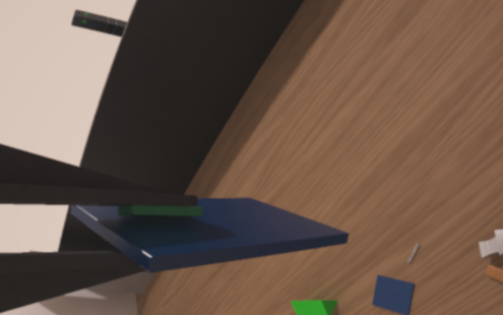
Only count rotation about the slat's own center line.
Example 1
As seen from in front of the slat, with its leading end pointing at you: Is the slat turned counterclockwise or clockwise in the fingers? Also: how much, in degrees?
Counterclockwise, 17°

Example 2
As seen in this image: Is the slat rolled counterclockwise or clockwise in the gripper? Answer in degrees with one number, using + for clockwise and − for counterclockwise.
17

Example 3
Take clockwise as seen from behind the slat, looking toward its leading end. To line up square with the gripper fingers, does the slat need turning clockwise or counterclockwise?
Counterclockwise

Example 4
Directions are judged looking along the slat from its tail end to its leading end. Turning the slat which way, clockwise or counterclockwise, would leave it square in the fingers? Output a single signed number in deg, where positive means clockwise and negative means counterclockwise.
-17
